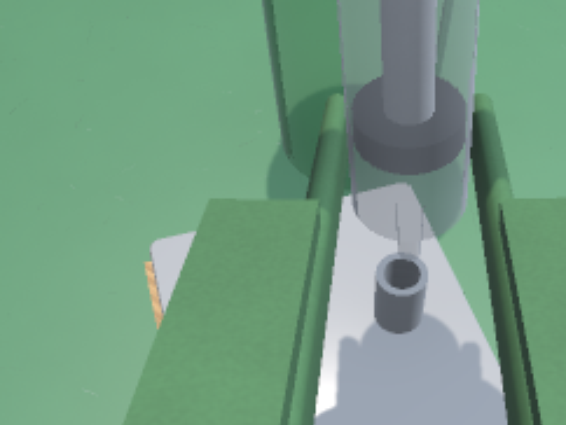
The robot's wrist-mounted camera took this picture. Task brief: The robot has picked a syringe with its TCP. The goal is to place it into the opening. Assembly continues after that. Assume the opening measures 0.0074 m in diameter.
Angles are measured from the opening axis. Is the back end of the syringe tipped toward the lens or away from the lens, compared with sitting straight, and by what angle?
Away from the lens, 2.7°

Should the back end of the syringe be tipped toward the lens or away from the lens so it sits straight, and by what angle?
Toward the lens, 2.7°

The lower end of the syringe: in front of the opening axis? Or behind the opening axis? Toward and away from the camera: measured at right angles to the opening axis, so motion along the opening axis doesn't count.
Behind

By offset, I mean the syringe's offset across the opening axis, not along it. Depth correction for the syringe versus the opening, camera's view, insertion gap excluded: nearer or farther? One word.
nearer

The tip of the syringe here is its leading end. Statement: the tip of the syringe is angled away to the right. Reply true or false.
true

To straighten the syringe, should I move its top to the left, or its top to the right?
Top to the right

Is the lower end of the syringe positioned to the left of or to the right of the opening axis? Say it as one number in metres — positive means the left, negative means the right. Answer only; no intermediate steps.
-0.001

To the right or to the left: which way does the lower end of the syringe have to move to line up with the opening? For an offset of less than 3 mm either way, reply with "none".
none
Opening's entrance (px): [402, 273]
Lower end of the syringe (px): [409, 252]
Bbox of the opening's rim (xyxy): [383, 258, 420, 289]
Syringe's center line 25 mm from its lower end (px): [409, 163]
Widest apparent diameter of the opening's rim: 37 px
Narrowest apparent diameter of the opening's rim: 30 px
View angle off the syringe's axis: 38.0°
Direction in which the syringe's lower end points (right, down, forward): [0.00, 0.78, 0.62]
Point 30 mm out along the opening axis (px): [411, 177]
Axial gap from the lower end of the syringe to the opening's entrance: 0.006 m
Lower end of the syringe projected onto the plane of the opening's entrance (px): [408, 270]
